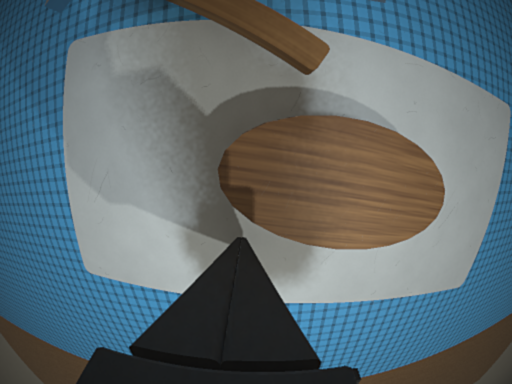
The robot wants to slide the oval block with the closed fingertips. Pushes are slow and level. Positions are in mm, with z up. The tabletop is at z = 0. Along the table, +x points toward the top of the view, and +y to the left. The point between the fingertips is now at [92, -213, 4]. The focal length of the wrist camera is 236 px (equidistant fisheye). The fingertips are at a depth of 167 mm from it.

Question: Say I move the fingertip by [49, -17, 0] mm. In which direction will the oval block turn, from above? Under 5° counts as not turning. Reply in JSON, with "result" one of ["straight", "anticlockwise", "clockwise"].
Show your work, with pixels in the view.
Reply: The push goes from [241, 244] to [265, 178].
In the view, it goes mostly up.
The center of mass is at [343, 181]. Projected to the push's height, it's at [336, 176].
The push's line passes left of the center of mass.
Pushing up, left of the center of mass, turns it clockwise.
Answer: {"result": "clockwise"}
